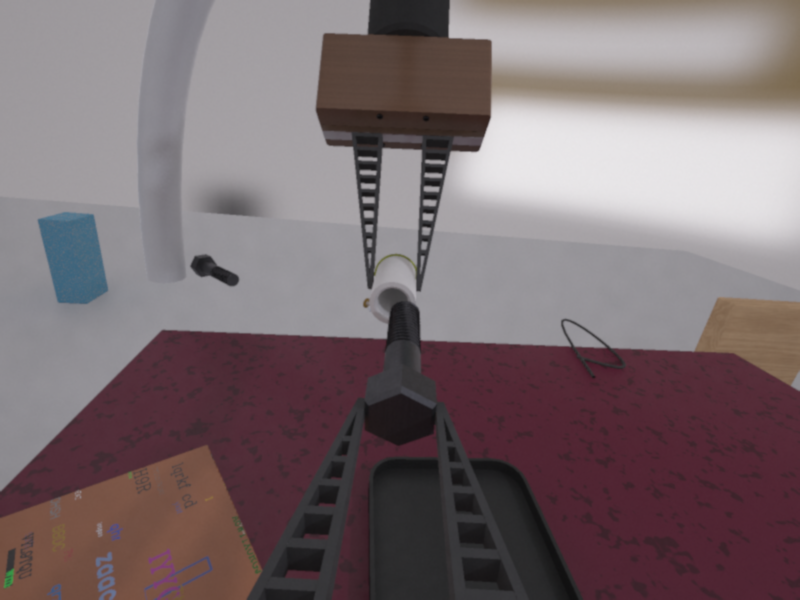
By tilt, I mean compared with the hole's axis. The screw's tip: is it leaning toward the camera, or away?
toward

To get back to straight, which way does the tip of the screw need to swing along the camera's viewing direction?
Away from the camera

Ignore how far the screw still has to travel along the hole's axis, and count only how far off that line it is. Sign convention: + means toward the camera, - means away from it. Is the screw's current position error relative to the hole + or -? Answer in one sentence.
The error is -.

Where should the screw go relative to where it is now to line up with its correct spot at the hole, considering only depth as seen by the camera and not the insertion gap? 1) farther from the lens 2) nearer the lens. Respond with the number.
2

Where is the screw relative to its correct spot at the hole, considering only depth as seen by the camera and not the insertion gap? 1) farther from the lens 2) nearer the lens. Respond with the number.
1

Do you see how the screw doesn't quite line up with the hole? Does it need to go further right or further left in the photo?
It needs to go further left.

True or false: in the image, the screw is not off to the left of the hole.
True
